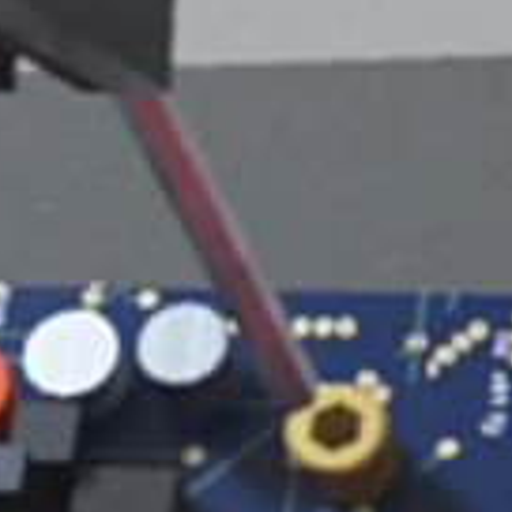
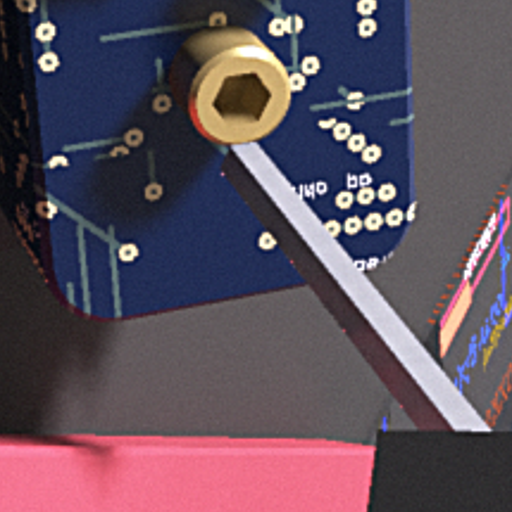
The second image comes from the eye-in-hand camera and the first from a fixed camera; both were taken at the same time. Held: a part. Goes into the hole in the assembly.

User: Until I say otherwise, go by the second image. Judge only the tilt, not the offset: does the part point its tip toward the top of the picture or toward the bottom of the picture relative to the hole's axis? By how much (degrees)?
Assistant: Down, 2 degrees

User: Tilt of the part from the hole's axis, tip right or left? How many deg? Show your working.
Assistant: Tip at (243, 163)
30 mm back along its center line: (402, 364)
If it were straight, that would be at (422, 379)
The difference has a component of 19.8 px left
At about 18.43 px/mm, that's 19.8 / 18.43 = 1.1 mm
Its rear end leans asin(1.1 / 30) = 2° that way, so its tip points right
Answer: Right, 2 degrees

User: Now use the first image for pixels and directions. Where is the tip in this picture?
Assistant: (298, 394)

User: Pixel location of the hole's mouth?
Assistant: (335, 426)

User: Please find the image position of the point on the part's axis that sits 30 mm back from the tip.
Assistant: (174, 156)

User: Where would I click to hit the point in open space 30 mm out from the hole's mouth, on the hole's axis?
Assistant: (241, 186)

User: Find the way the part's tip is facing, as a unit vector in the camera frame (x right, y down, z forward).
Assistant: [0.24, 0.51, 0.83]

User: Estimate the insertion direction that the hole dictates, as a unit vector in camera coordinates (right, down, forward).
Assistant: [0.20, 0.54, 0.82]

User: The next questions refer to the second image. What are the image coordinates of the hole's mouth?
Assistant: (242, 99)

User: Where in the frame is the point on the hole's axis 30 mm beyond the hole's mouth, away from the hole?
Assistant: (409, 291)

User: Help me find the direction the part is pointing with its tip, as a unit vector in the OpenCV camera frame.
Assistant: [-0.37, -0.40, 0.84]

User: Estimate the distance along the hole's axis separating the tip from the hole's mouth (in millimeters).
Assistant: 10.0 mm

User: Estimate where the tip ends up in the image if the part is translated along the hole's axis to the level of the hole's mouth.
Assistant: (195, 105)

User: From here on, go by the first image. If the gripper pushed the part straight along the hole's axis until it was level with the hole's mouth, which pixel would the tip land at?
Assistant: (327, 468)
